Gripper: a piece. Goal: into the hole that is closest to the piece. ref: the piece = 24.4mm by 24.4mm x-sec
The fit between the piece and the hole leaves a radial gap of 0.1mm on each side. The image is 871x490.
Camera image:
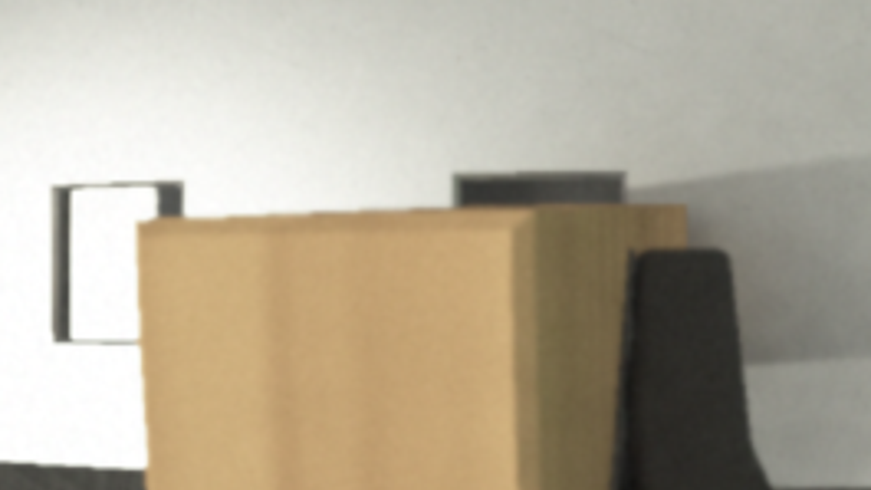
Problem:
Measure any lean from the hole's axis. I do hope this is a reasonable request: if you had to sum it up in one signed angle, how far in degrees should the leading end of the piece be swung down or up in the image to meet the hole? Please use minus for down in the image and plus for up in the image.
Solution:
-2°
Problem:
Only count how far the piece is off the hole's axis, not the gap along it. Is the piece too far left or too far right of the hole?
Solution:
right
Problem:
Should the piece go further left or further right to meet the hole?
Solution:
left
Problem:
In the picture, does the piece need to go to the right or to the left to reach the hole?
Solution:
It needs to go to the left.
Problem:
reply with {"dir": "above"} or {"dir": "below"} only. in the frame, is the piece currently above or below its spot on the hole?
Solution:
{"dir": "below"}
